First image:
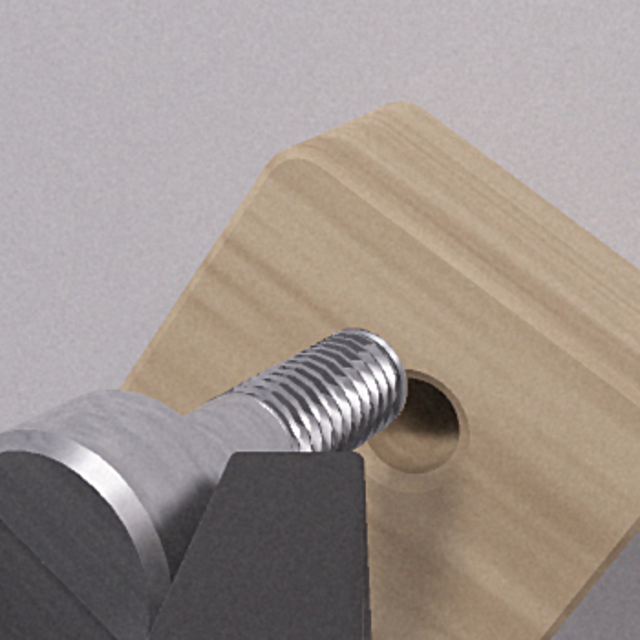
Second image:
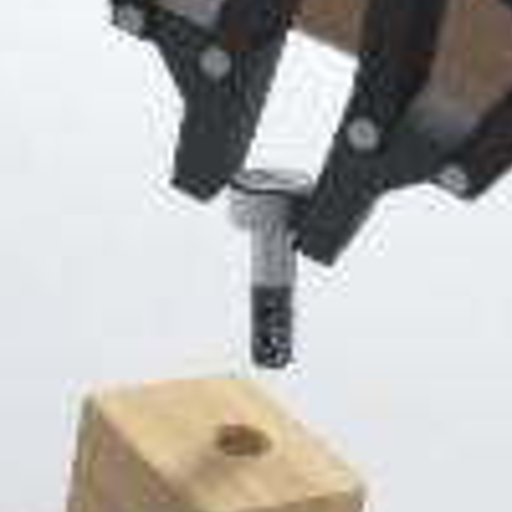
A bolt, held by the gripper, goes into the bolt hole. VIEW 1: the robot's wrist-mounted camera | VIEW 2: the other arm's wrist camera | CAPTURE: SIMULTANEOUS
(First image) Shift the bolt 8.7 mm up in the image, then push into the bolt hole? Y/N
No. That move goes the wrong way. Tilt the bolt's rear end 11° right, pivoting on its tip. Move the bolt 8.7 mm down in the image. Then push it straight in.
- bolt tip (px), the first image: (362,378)
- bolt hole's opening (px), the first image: (406,431)
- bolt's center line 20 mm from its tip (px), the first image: (191,485)
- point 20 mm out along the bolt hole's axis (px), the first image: (318,544)
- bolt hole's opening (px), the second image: (240,440)
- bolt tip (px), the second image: (272,361)
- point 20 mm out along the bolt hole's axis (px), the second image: (262,334)
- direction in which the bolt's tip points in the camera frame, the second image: [0.07, 0.93, 0.37]
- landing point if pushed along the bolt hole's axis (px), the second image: (260,420)
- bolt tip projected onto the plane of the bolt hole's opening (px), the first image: (408,330)

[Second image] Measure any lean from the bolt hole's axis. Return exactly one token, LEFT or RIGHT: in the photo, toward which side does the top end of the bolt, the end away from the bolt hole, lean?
LEFT
